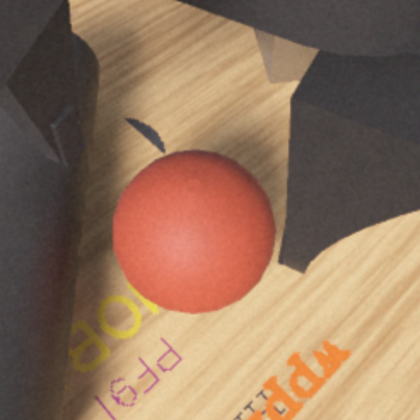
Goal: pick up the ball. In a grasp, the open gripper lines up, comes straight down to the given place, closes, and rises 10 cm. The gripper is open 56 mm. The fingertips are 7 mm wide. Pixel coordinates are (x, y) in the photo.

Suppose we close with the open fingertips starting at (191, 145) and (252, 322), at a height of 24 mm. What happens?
It's held firmly, and lifts cleanly.
